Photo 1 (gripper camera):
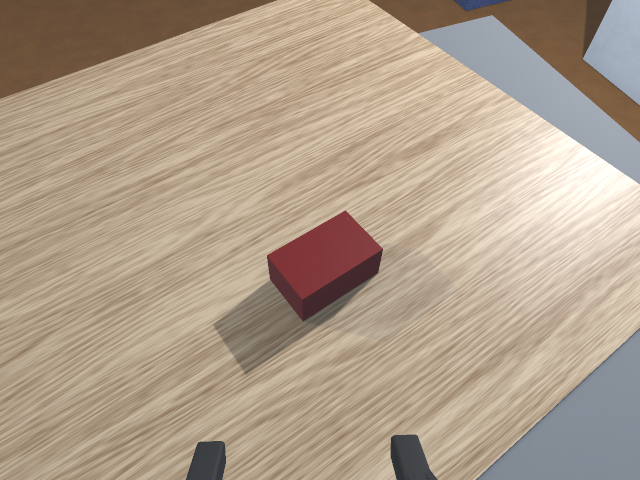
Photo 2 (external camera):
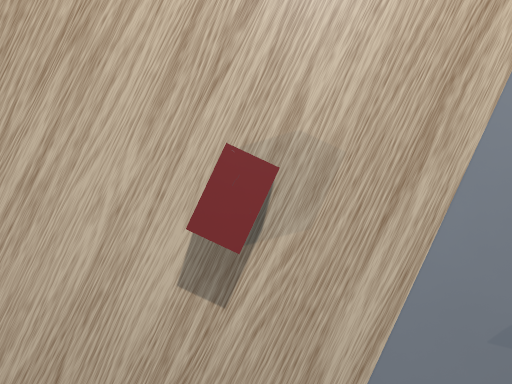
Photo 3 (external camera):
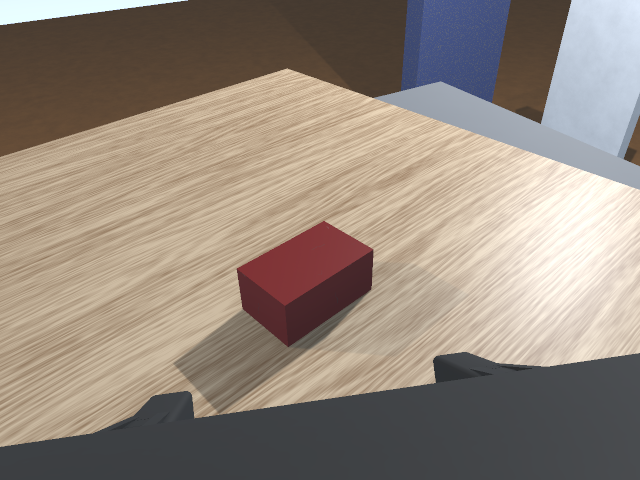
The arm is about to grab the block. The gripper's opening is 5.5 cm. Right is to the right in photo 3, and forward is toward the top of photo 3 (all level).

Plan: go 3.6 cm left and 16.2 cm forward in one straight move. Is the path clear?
Yes.
